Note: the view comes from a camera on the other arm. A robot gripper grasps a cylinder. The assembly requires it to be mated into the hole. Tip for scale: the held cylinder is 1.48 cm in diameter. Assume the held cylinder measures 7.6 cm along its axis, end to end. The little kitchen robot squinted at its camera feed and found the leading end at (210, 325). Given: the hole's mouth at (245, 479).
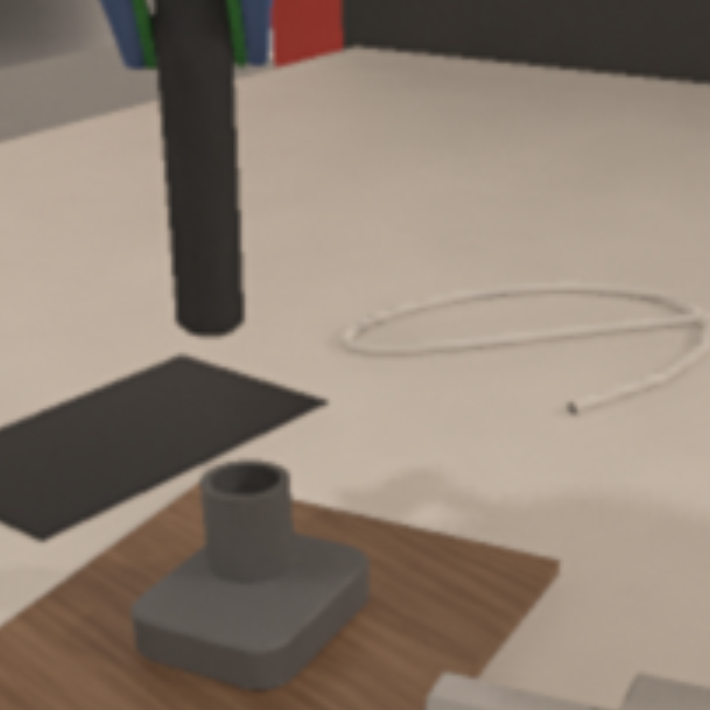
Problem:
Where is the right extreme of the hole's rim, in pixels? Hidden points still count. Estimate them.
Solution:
(280, 477)
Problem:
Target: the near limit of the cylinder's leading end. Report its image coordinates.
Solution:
(211, 337)
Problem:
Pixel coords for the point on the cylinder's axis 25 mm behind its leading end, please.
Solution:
(204, 212)
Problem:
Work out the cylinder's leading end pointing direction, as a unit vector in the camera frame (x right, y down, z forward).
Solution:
[-0.02, 0.80, 0.60]
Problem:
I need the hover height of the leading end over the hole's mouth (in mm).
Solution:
37.5
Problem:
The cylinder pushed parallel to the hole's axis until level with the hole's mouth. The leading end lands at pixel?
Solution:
(224, 482)
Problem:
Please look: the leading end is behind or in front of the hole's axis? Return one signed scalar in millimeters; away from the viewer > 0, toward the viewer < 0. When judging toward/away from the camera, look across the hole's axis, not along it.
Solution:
-0.6
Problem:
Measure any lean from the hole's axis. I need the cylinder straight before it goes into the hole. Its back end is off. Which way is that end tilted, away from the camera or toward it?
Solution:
Toward the camera.
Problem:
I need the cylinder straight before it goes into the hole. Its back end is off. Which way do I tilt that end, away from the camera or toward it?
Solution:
Away from the camera.
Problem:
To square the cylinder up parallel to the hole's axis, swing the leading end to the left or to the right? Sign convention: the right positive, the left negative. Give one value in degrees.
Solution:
1
